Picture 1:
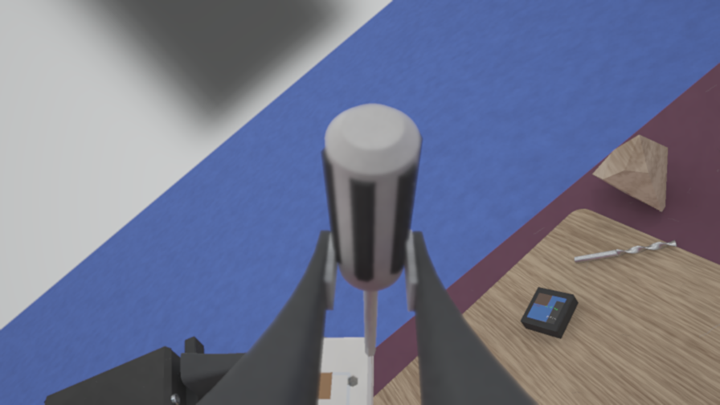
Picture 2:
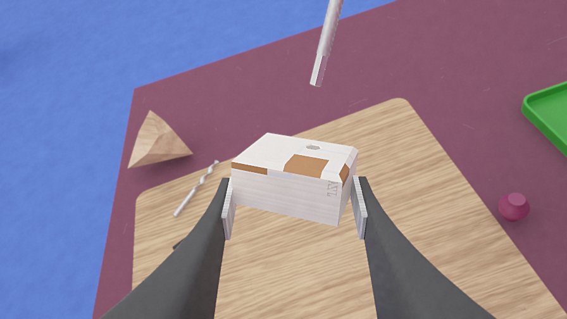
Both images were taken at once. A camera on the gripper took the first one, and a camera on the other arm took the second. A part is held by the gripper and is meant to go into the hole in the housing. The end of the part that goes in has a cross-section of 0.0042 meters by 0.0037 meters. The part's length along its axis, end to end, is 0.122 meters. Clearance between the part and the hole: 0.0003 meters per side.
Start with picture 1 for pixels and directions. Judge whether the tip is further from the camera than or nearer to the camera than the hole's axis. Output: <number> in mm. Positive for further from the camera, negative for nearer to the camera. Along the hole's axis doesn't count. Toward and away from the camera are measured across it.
+1.6

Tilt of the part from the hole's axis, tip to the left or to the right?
Left

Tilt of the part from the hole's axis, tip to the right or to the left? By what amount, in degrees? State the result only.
Left, 2°

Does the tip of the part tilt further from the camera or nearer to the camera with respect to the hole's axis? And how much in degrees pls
Further, 10°

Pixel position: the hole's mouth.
(352, 381)

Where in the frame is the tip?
(370, 351)

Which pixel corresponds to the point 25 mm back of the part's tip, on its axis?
(370, 328)

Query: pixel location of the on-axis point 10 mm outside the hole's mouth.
(350, 369)

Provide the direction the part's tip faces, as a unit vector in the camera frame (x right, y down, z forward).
[0.01, 0.58, 0.81]

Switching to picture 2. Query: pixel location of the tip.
(315, 85)

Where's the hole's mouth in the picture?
(313, 146)

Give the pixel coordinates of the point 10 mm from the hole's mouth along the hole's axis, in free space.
(315, 117)

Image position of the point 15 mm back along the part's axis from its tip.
(326, 38)

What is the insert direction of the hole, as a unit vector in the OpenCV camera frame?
[-0.04, 0.92, 0.40]

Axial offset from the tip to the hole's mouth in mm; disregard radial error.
18.6 mm

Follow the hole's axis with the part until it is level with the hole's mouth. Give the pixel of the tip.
(311, 137)

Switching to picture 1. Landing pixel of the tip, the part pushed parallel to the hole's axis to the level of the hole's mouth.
(372, 373)

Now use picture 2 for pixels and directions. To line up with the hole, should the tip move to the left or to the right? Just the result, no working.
Right

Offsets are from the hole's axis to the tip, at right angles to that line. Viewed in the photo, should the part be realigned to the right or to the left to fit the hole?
Right

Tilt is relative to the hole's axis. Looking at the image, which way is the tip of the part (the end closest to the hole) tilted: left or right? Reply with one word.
left

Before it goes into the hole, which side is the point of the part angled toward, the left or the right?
It's angled toward the left.
